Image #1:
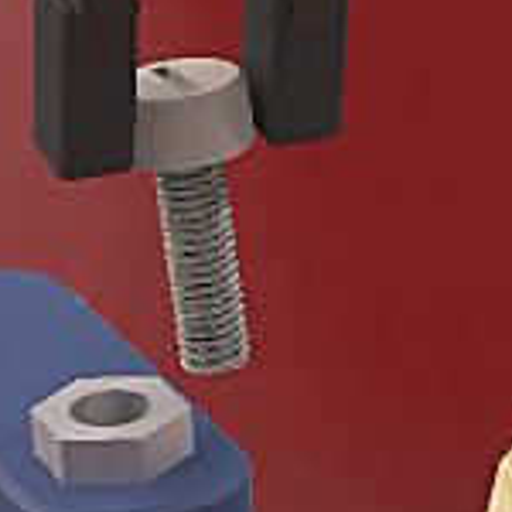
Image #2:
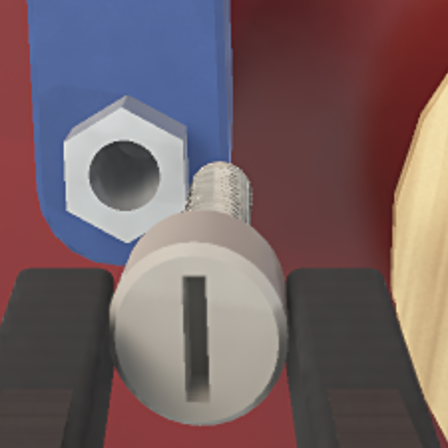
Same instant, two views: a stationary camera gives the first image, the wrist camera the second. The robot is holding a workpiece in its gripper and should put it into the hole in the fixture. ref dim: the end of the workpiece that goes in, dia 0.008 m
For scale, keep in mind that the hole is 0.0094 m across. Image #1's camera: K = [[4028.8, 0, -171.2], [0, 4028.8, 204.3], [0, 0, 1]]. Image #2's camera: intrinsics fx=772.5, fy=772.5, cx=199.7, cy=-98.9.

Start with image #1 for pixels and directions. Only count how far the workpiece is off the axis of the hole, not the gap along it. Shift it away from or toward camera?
Toward
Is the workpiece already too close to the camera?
No
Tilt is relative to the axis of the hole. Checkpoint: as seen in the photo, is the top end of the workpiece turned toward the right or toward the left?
left
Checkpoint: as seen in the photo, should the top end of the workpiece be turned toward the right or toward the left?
right
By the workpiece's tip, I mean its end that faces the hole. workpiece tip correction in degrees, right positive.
-3
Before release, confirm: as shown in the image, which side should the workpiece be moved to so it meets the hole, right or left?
Left
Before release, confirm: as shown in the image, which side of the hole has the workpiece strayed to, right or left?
Right
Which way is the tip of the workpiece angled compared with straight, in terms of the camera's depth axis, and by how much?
Toward the camera, 3°
